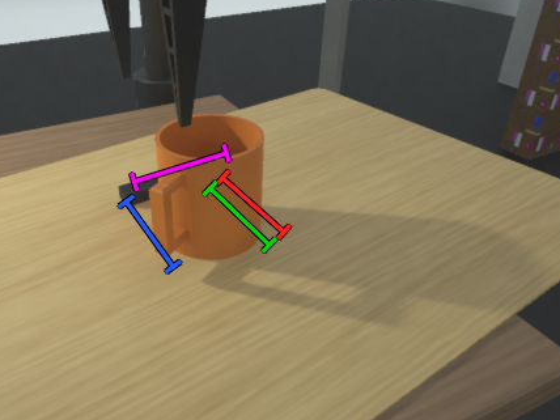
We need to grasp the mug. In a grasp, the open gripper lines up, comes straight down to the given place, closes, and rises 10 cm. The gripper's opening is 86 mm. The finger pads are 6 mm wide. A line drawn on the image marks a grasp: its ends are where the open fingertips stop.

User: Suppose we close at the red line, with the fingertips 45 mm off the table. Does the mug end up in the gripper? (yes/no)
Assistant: yes
